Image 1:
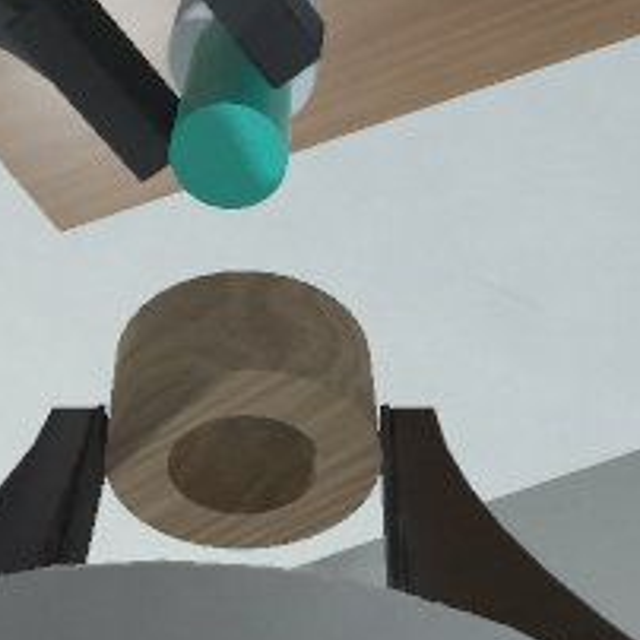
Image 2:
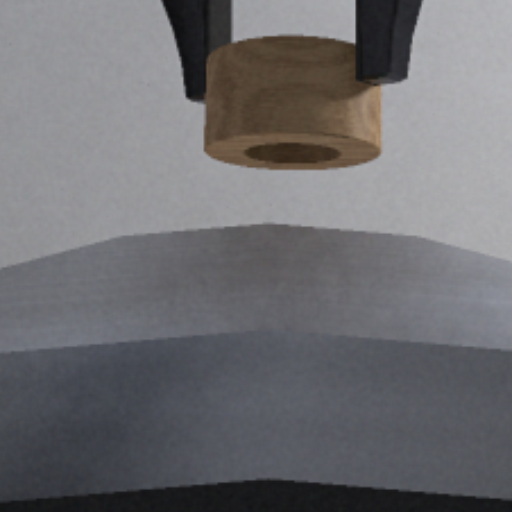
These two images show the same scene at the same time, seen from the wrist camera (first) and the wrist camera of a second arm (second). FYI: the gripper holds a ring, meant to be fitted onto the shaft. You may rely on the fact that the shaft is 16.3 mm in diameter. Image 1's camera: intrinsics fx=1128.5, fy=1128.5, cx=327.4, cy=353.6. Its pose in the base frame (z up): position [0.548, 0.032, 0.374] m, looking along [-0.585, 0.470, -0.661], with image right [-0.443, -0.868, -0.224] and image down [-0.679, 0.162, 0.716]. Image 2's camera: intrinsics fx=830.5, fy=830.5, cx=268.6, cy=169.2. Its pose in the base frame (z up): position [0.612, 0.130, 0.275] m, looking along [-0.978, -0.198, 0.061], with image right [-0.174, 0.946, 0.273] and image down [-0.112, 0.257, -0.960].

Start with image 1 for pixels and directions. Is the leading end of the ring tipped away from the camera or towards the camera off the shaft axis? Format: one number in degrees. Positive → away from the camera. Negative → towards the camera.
-5.8
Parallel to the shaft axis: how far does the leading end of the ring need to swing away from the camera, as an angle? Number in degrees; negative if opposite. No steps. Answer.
5.8
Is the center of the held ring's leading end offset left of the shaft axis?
No
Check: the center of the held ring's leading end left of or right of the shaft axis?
Right
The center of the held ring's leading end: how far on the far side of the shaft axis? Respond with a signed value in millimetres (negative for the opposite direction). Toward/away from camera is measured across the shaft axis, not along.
10.8
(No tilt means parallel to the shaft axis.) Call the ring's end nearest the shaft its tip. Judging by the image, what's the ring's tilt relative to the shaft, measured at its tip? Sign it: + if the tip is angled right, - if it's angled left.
-4.0°
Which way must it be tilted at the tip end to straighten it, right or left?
right
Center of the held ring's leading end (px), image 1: (244,366)
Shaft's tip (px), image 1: (228,158)
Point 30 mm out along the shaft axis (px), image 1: (210,281)
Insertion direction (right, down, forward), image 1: [0.00, -0.62, 0.79]
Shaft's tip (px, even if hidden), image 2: (269,346)
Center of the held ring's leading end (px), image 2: (292,153)
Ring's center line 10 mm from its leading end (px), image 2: (293,98)
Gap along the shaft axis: 31.4 mm
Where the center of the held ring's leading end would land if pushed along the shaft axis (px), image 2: (292,337)
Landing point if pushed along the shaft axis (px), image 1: (256,229)
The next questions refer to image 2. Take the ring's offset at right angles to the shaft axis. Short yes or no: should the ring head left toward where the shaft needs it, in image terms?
Yes
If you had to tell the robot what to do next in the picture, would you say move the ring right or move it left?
I'd say move it left.
